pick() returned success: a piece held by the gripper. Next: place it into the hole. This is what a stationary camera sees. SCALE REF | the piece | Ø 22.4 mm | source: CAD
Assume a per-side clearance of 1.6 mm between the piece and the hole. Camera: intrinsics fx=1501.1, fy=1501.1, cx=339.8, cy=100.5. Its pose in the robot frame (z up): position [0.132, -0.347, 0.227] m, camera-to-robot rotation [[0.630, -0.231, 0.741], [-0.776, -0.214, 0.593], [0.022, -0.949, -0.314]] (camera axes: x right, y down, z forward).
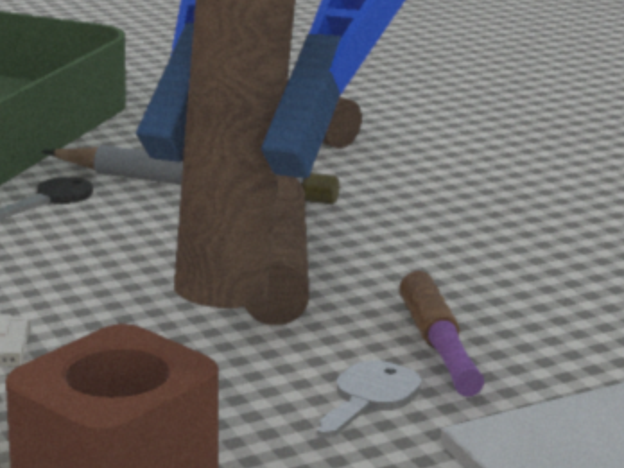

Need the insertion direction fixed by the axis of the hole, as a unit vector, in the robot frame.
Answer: [0.00, 0.00, -1.00]
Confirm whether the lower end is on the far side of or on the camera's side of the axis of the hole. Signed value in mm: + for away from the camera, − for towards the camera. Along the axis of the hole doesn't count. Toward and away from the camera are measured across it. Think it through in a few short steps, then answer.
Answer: Lower end at (220, 289), hole at (117, 369)
Gap along the axis ≈ 26.9 mm
Pushed straight in, it lands at (221, 390)
Its miss has a component of 24.3 px towards the camera
Scale that way ≈ 1.99 px/mm
Offset = 24.3 / 1.99 = 12.2 mm
Answer: -12.2
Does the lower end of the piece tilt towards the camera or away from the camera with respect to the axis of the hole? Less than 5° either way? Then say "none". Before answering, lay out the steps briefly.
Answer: If it were straight, the piece would be seen about 65° from end-on
It's seen about 68° from end-on
Its upper end leans 68 - 65 = 3° away from the camera, so its lower end points towards the camera
Answer: none
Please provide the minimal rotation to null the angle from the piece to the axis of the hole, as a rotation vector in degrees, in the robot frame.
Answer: [-1, -5, 0]
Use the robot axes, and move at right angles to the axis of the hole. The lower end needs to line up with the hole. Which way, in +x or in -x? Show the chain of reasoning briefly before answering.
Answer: Move right ≈ -25.1 mm, along [0.72, -0.70, 0.00]
Move away from the camera ≈ 12.2 mm, along [0.70, 0.72, 0.00]
x: -25.1 × 0.72 + 12.2 × 0.7 = -9.5 mm
Answer: -x
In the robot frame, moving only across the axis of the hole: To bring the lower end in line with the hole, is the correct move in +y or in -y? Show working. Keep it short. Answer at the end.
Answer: Move right ≈ -25.1 mm, along [0.72, -0.70, 0.00]
Move away from the camera ≈ 12.2 mm, along [0.70, 0.72, 0.00]
y: -25.1 × -0.7 + 12.2 × 0.72 = 26.4 mm
Answer: +y
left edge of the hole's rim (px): (65, 371)
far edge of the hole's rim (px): (118, 345)
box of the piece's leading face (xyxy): [173, 271, 267, 308]
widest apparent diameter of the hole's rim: 104 px
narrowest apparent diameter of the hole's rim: 49 px
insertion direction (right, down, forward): [-0.02, 0.95, 0.31]
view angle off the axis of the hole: 62°
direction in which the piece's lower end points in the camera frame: [-0.10, 0.96, 0.26]
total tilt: 6°
